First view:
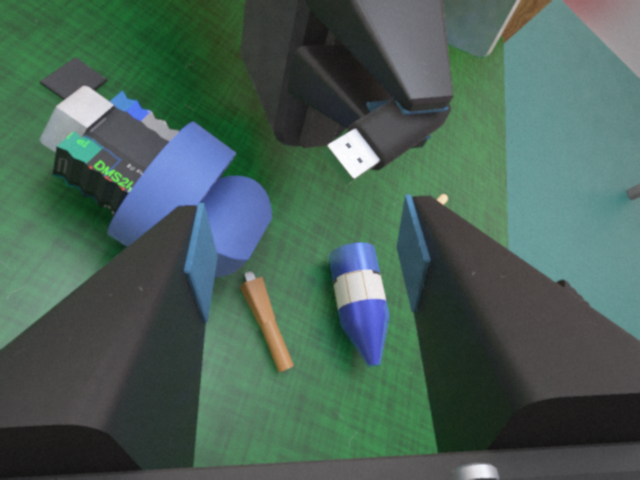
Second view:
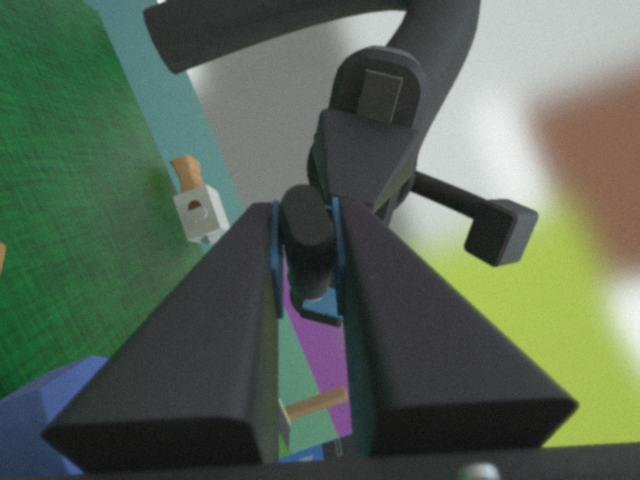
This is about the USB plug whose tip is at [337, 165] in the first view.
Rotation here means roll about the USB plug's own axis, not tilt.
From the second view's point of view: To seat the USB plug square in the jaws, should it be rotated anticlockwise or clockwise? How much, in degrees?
16° clockwise

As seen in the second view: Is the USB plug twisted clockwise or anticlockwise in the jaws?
Anticlockwise

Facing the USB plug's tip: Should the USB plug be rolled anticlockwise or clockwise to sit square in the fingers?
Anticlockwise

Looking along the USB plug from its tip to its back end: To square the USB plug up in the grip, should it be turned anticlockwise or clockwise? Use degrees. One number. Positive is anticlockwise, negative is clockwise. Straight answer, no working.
16
